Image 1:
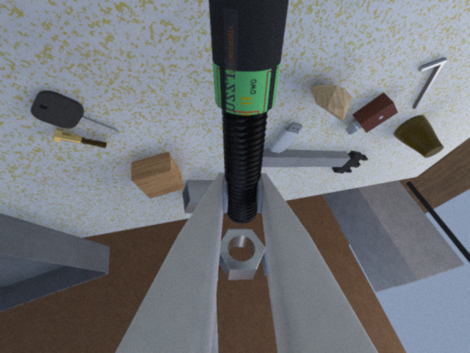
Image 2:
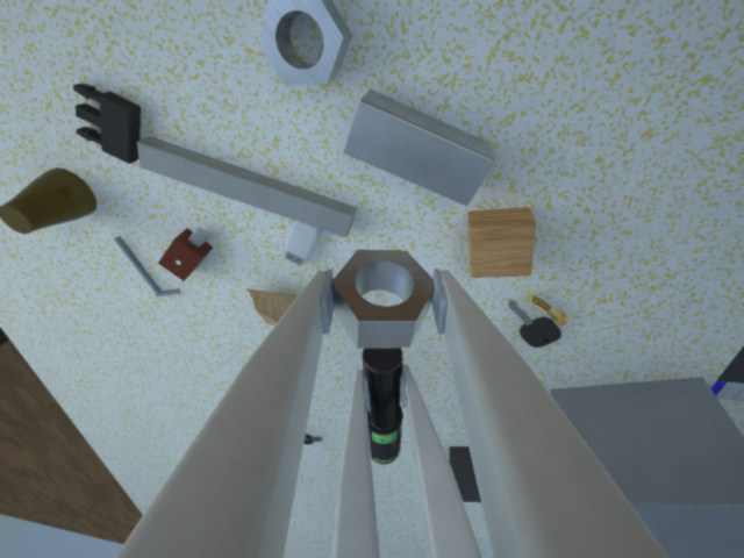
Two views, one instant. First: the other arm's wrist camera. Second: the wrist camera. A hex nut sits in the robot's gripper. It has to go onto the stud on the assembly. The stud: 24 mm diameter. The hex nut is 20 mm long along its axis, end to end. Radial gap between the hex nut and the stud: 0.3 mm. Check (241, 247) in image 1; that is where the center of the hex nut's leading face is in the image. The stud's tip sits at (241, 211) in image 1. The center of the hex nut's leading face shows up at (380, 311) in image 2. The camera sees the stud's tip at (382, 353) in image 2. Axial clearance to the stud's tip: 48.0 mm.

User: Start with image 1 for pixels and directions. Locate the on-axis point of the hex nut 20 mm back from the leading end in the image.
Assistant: (239, 258)
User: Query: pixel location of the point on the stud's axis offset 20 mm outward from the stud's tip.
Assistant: (241, 225)
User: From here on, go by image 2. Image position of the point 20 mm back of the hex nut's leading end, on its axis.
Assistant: (384, 282)
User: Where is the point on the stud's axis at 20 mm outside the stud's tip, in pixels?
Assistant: (382, 334)
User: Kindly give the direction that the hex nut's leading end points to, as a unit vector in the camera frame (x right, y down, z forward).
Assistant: [-0.07, 0.68, 0.73]
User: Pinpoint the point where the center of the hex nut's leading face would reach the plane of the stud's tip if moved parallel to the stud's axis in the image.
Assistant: (381, 361)
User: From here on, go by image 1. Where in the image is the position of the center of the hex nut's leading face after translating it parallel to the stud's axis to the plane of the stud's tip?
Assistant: (242, 216)
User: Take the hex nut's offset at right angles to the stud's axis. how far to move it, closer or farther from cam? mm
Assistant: farther, 5 mm
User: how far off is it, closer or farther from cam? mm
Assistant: closer, 5 mm
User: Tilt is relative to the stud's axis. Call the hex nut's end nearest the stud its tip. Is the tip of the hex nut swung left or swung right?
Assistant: It's swung right.
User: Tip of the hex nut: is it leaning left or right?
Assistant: Right.
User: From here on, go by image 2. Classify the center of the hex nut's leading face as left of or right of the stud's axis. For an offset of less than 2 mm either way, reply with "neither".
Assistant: neither
